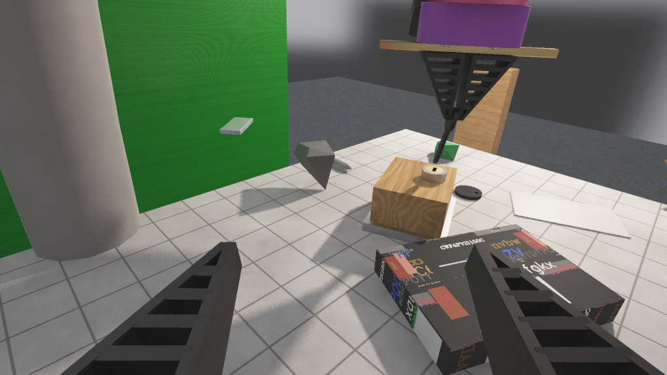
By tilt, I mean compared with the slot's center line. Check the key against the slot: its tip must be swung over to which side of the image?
Right

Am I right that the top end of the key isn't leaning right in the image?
No
